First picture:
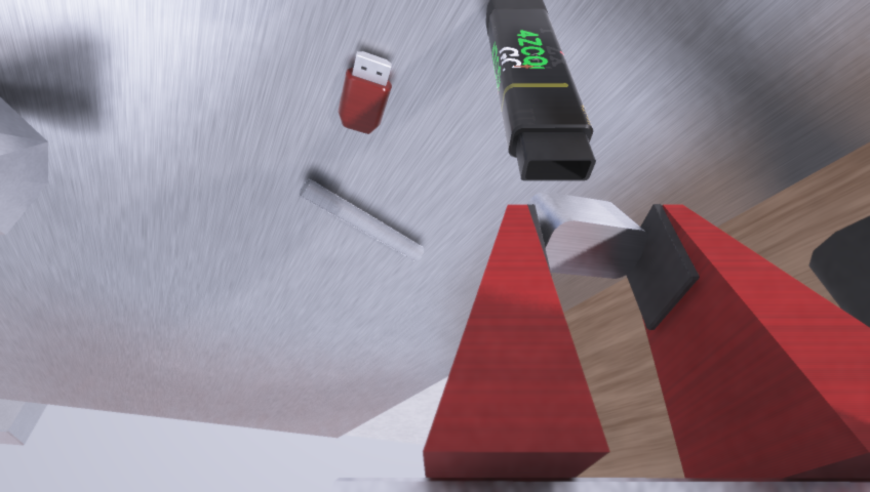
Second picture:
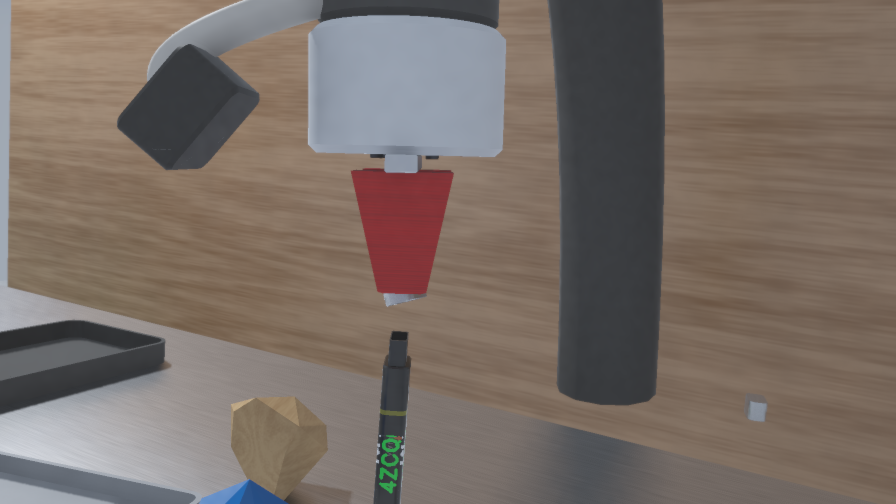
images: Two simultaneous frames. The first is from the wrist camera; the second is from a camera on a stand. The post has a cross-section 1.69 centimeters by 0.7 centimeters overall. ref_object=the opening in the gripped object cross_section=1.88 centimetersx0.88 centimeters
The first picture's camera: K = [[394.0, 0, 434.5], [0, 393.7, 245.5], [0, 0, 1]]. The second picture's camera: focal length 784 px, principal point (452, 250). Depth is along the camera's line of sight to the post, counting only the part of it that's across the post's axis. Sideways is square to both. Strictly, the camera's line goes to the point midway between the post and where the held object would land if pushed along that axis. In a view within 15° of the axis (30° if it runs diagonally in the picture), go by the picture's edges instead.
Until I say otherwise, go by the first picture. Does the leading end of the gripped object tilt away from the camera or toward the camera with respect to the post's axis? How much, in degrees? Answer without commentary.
away, 13°
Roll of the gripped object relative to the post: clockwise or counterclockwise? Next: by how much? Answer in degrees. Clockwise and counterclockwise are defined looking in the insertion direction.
clockwise, 16°
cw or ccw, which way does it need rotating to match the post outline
ccw
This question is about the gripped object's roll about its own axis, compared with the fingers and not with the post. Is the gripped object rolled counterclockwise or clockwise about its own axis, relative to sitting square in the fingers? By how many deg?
clockwise, 14°
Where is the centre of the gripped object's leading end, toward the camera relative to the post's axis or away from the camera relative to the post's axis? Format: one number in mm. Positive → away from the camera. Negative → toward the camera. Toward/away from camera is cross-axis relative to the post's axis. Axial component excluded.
1.9
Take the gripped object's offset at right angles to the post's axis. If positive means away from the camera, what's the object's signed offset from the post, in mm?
+1.9 mm
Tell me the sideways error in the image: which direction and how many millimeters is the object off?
Left, 0.9 mm
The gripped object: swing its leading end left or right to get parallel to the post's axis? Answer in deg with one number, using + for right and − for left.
17
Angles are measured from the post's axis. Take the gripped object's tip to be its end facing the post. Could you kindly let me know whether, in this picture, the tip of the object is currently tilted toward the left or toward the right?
The tip is tilted toward the left.
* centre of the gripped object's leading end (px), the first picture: (566, 219)
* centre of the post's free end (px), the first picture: (557, 170)
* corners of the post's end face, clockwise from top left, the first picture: (525, 158), (597, 158), (588, 180), (519, 180)
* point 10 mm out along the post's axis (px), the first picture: (565, 200)
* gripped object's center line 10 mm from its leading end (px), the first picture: (588, 244)
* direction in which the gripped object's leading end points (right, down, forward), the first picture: [-0.18, -0.55, 0.82]
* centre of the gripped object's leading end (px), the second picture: (407, 301)
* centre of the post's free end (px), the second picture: (399, 335)
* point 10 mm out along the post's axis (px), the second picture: (401, 311)
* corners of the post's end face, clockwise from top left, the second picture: (391, 330), (408, 331), (407, 341), (389, 340)
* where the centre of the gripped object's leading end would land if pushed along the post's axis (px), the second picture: (404, 336)
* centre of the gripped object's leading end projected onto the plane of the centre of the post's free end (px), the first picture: (555, 176)
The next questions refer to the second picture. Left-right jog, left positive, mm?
2.1 mm
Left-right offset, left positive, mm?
-2.1 mm
